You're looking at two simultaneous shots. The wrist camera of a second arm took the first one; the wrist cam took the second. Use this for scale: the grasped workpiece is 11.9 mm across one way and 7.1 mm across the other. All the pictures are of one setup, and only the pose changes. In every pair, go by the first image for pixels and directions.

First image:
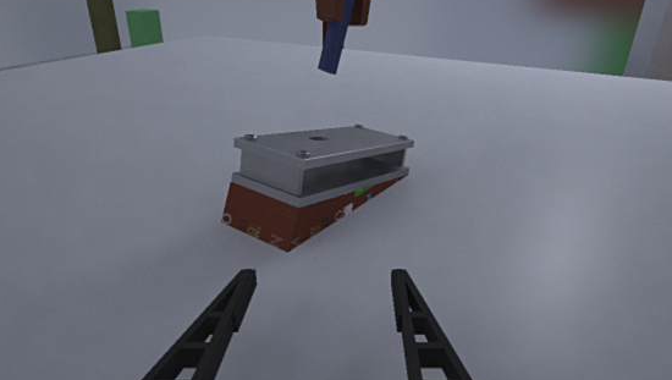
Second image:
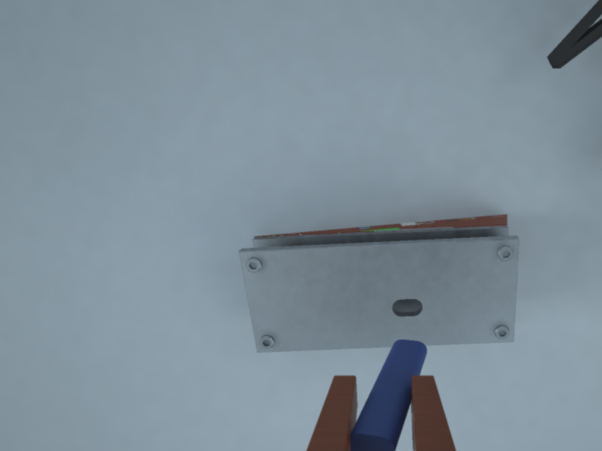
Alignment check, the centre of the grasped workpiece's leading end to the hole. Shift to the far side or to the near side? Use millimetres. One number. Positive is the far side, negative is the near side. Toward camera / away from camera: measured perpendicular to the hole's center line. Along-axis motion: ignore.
0
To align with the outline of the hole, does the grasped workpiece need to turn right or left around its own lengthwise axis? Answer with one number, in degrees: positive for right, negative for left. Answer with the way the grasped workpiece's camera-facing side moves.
+3
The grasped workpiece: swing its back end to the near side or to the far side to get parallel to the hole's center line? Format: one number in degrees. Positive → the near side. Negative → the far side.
+10
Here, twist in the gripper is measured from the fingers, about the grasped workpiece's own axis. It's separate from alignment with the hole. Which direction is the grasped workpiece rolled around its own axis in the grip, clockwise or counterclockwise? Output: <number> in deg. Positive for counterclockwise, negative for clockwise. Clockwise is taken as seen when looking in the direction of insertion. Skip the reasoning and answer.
0

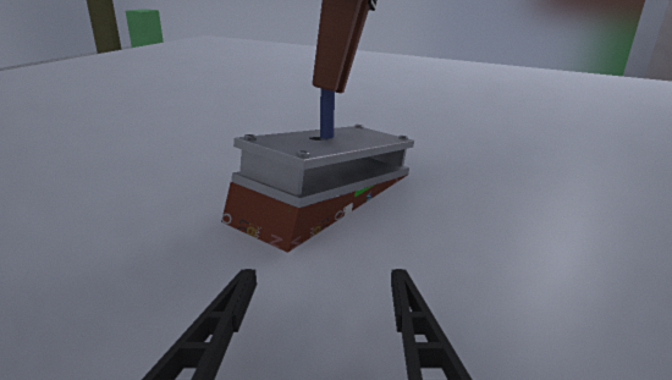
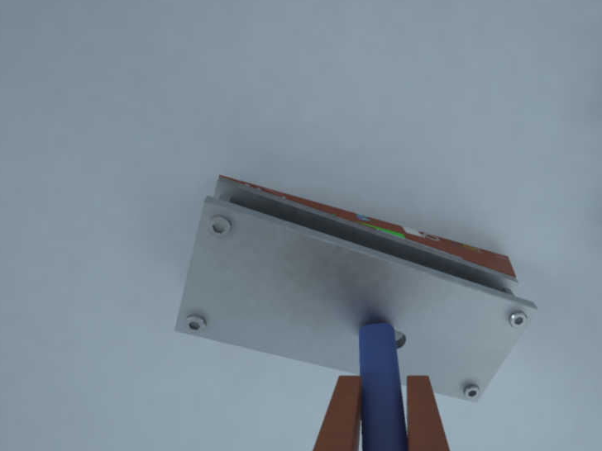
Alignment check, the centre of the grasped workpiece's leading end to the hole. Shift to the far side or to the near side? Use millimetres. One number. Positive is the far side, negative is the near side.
-3
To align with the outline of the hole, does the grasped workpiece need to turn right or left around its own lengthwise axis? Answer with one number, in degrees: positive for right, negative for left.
-28
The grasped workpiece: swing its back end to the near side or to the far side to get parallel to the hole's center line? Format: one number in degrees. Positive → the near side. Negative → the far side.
+4
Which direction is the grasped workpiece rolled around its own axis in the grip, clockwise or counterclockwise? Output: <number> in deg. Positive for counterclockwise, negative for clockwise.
+4
